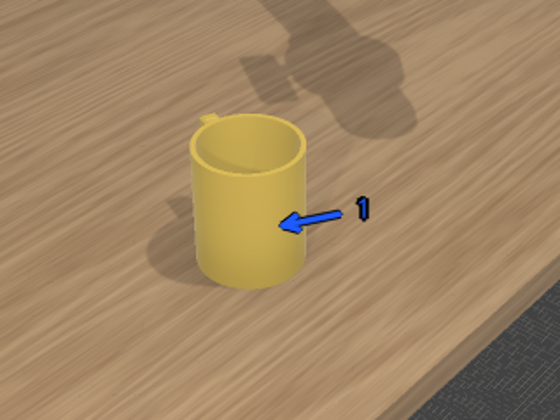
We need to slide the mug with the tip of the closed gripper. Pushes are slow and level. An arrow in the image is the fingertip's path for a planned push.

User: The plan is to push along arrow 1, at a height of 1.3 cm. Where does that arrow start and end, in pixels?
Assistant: From (339, 214) to (283, 225)

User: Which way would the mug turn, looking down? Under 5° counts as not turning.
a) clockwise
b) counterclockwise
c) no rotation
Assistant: c
